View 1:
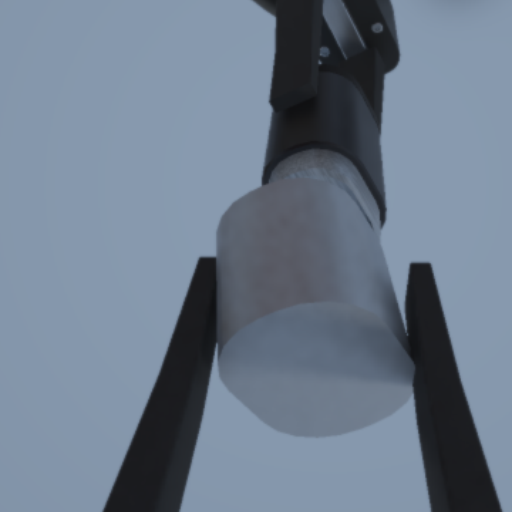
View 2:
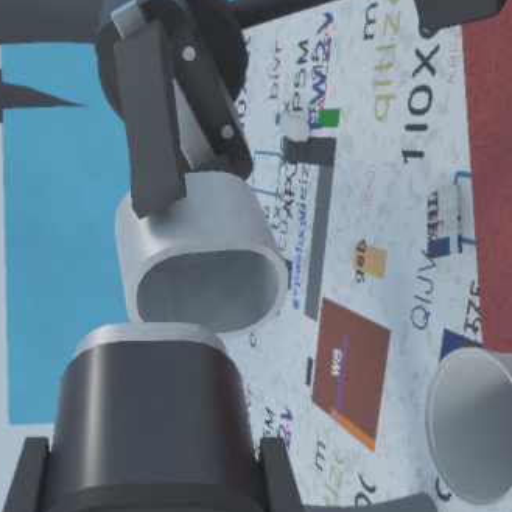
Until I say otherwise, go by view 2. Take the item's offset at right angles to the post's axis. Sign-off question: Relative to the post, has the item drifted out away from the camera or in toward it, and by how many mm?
In toward the camera, 1.4 mm
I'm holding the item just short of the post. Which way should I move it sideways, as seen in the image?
Left.
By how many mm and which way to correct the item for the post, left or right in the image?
14.8 mm left
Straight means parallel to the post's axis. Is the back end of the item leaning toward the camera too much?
Yes
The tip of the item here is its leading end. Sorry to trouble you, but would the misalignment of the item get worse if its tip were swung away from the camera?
Yes
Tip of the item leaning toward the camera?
No
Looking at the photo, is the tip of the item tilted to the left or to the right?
To the right.
